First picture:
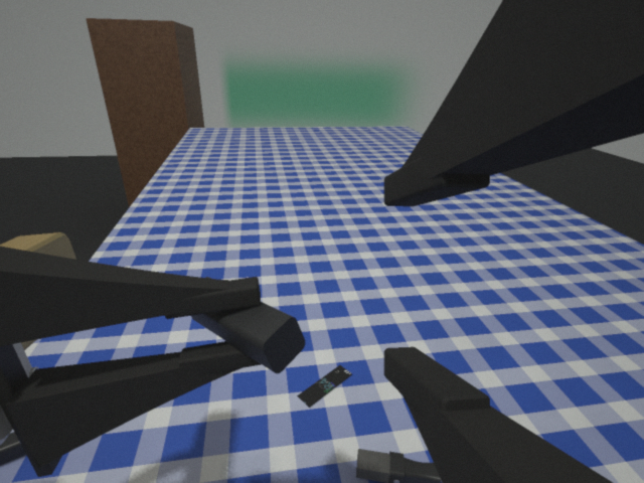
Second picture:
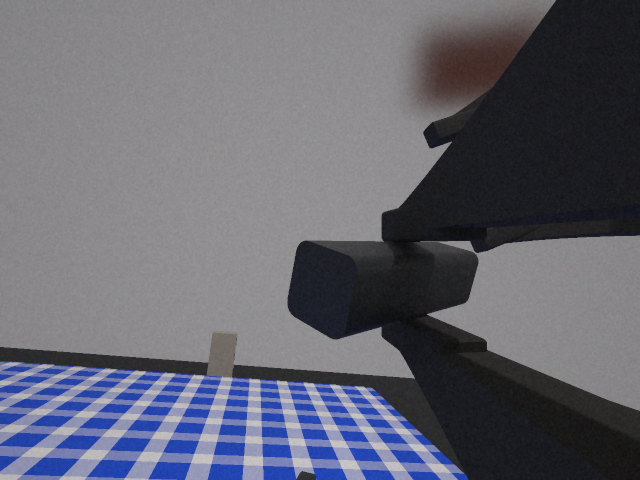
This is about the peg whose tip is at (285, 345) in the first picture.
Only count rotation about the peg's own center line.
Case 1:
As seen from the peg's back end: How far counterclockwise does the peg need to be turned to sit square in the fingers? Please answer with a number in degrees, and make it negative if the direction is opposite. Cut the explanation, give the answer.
15

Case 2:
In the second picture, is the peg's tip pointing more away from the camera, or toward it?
Away

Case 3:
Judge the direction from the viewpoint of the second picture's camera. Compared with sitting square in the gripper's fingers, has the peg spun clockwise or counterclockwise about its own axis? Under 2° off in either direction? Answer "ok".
Clockwise

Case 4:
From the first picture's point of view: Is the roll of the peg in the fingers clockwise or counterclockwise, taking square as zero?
Counterclockwise
